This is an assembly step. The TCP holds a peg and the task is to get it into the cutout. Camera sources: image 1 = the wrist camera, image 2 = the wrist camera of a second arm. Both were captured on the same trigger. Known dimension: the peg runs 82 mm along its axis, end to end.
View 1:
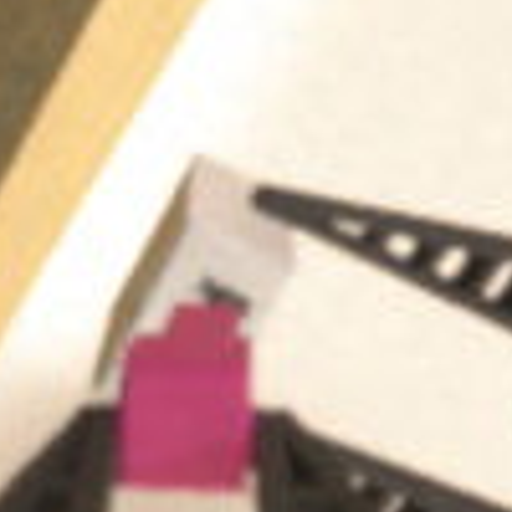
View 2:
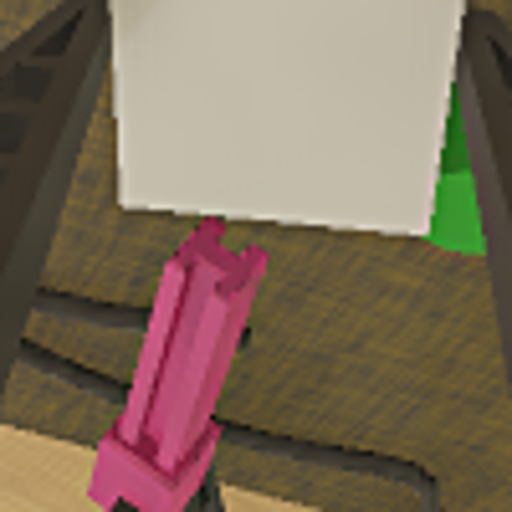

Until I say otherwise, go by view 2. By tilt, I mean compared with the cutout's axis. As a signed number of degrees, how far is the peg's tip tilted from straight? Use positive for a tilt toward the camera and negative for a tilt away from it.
+8°

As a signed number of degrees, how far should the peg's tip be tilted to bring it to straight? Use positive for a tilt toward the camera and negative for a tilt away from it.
-8°

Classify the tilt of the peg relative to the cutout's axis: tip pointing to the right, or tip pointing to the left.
Right

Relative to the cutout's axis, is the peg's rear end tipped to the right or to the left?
Left

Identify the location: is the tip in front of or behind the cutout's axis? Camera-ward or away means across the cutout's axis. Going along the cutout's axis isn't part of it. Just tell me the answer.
Behind

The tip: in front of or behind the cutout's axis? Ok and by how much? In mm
2.6 mm behind

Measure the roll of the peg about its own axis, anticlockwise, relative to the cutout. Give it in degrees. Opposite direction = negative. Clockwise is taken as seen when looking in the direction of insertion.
27

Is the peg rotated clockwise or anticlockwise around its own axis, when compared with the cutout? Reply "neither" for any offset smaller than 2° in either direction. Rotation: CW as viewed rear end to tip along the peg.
Anticlockwise
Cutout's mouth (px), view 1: (212, 315)
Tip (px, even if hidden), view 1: (206, 335)
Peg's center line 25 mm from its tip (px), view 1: (201, 357)
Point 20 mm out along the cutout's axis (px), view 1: (210, 353)
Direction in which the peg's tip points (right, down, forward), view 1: [0.14, -0.20, 0.97]
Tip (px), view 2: (219, 256)
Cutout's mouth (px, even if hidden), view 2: (239, 170)
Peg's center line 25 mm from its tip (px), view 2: (191, 341)
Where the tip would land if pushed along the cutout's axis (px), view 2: (220, 155)
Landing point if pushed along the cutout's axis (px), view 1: (208, 296)
